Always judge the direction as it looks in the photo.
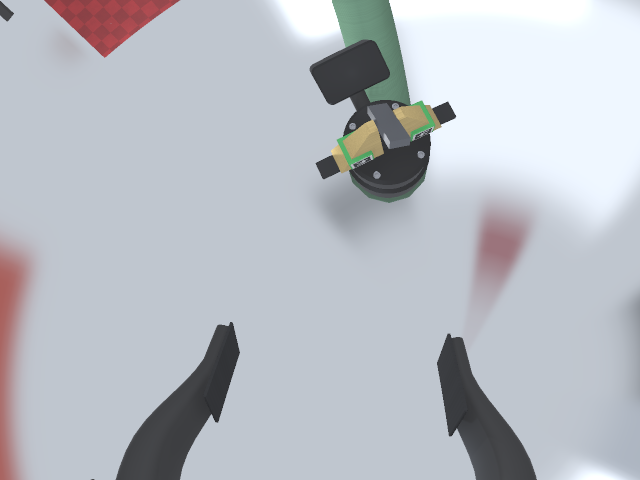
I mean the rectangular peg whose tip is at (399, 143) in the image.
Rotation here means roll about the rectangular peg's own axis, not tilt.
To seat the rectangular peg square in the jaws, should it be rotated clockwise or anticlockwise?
Anticlockwise
